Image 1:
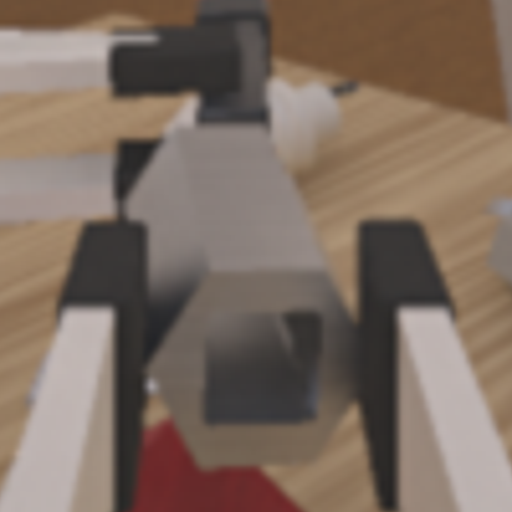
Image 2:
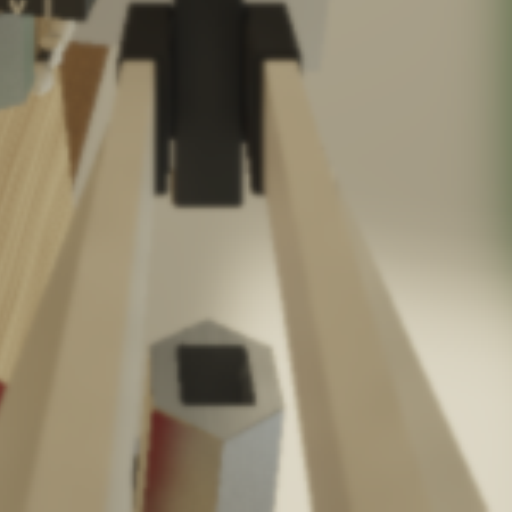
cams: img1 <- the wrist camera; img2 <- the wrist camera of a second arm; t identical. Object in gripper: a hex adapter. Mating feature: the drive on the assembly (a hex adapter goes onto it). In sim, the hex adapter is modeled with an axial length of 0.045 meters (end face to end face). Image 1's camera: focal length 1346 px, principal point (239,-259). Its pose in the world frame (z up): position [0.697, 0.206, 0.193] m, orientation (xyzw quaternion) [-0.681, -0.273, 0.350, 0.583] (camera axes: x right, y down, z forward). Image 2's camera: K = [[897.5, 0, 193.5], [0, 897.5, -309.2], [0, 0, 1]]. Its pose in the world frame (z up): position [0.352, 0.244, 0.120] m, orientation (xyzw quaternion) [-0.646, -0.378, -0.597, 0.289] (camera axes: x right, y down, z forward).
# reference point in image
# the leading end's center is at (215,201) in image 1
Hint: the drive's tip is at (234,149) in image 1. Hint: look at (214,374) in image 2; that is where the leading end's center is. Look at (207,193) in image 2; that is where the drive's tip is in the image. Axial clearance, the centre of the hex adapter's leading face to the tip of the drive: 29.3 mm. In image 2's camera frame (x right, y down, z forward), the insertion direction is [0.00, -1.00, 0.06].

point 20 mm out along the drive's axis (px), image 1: (234,187)
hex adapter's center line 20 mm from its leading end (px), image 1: (233,264)
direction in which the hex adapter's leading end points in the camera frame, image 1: [-0.13, -0.08, 0.99]
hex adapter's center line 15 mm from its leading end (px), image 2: (207,455)
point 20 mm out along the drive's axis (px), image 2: (207,308)
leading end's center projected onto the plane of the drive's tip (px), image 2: (214,200)
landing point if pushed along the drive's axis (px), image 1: (217,142)
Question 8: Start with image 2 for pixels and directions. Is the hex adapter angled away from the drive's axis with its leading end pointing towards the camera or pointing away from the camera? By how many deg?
7° towards
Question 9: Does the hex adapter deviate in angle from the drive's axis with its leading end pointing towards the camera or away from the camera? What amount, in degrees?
7° towards
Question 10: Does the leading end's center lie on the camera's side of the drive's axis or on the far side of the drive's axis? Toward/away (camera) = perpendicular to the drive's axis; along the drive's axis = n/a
camera's side
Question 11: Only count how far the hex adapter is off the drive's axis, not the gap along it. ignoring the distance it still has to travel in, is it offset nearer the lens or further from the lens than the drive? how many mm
nearer the lens, 2.7 mm
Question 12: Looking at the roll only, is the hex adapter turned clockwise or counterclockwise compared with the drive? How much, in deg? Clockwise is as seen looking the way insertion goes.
5° clockwise
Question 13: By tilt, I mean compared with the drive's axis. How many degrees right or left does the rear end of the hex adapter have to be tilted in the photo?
5° right.
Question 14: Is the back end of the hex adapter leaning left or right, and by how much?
Left, 5°
